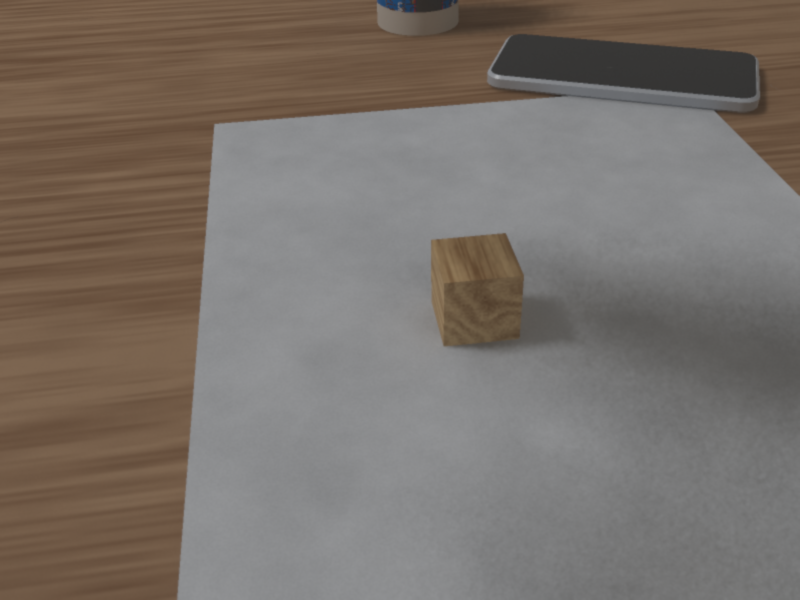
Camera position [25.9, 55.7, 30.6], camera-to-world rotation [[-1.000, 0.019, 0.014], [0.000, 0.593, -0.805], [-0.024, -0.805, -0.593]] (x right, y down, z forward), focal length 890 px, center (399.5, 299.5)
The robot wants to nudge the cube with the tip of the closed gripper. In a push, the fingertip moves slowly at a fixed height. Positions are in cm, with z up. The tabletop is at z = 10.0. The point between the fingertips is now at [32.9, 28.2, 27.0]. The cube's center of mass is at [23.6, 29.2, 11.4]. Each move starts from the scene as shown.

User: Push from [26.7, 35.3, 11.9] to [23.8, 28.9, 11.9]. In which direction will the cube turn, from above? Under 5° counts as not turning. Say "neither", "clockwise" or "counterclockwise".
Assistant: clockwise

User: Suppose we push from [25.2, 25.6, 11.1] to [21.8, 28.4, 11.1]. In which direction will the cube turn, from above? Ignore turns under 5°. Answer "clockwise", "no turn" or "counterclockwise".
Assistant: clockwise

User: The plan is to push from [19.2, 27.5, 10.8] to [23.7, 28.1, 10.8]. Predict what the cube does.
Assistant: It slides, and turns counterclockwise by about 50° (seen from above).

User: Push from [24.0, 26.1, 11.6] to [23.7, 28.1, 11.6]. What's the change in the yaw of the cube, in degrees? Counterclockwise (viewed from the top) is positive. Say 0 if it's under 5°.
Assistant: 0
